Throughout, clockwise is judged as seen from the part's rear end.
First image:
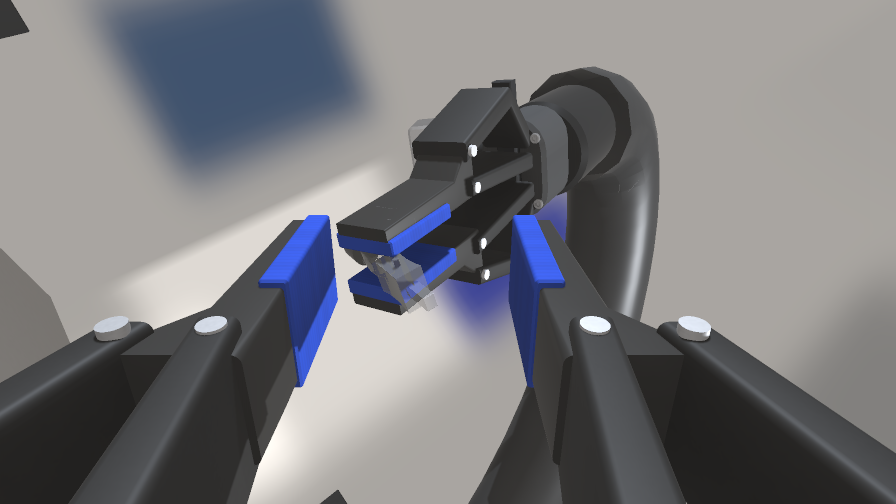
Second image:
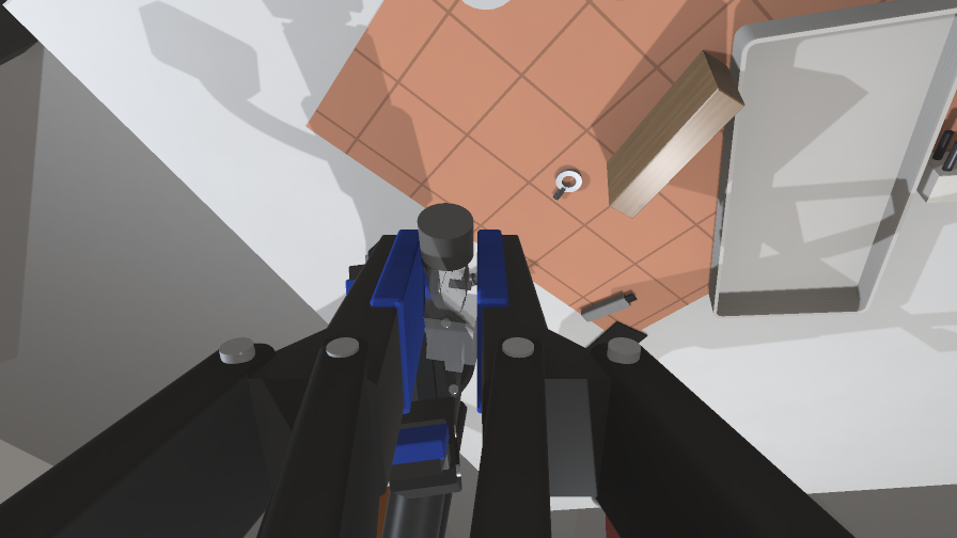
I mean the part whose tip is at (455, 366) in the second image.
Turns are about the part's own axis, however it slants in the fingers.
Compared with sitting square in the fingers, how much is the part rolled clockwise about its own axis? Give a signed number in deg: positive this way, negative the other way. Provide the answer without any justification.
9.4
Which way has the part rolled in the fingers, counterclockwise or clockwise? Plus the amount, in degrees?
9.4° clockwise
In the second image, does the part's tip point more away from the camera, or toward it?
away
